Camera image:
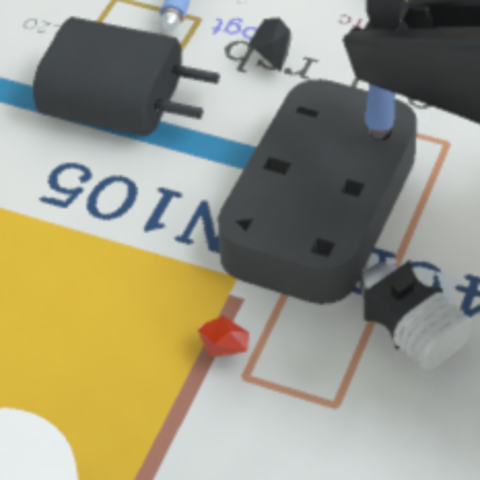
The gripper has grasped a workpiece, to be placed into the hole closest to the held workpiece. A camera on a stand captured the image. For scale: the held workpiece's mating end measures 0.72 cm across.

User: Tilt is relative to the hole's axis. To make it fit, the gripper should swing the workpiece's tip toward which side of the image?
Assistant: Right

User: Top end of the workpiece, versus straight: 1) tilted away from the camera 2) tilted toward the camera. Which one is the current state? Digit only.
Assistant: 1

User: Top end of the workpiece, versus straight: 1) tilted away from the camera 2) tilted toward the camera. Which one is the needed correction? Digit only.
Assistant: 2

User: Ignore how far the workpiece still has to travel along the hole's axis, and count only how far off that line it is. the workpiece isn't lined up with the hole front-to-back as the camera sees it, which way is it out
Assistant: forward, toward the camera
